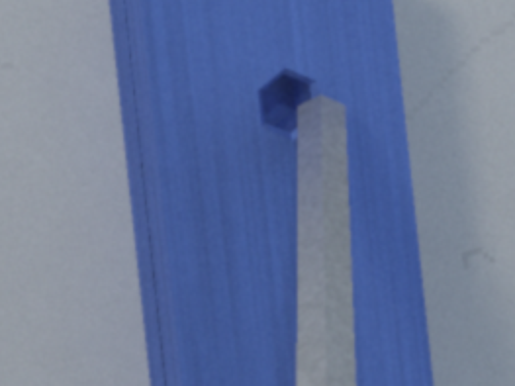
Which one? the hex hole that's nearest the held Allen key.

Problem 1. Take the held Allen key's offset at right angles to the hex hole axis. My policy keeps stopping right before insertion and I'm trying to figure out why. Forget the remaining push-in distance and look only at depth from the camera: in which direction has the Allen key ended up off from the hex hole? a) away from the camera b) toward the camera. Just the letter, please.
a
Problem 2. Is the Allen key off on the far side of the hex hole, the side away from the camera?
Yes
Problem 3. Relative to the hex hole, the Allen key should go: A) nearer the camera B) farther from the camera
A
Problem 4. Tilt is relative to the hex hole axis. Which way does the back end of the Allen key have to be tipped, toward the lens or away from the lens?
Away from the lens
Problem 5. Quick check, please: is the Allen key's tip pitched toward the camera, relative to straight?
No
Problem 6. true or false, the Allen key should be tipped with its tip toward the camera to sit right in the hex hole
true
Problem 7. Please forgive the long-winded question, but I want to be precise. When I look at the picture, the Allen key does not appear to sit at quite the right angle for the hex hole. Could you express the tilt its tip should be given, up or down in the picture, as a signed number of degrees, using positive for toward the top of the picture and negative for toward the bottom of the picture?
-33°
